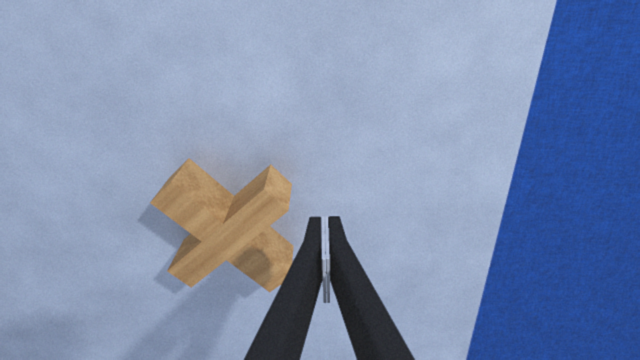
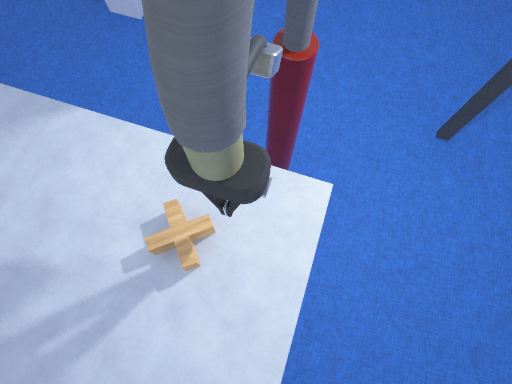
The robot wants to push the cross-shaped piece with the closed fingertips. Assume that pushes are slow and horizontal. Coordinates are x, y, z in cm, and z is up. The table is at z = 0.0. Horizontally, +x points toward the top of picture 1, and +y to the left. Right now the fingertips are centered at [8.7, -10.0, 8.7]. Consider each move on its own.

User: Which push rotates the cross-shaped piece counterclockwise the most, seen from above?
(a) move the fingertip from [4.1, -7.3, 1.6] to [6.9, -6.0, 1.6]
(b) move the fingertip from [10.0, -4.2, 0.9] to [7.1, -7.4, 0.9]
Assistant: (a)

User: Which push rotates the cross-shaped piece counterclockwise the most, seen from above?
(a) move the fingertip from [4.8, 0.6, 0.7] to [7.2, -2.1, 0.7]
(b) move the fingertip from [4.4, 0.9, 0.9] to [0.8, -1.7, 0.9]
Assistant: (b)

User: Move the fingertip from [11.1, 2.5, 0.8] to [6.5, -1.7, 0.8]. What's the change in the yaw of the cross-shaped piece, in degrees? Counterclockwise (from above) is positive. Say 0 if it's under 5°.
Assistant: 0

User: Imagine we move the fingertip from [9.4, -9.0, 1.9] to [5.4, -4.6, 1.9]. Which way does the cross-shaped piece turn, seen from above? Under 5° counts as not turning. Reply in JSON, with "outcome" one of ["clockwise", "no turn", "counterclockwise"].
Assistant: {"outcome": "no turn"}

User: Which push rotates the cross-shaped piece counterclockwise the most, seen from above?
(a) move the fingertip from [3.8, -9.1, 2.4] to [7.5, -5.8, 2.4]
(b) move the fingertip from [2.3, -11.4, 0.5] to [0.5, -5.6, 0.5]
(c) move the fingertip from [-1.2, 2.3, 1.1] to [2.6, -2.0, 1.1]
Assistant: (a)

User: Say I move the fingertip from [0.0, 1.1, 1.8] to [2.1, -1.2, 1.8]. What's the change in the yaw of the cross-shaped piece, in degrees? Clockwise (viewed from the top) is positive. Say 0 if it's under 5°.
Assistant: 0
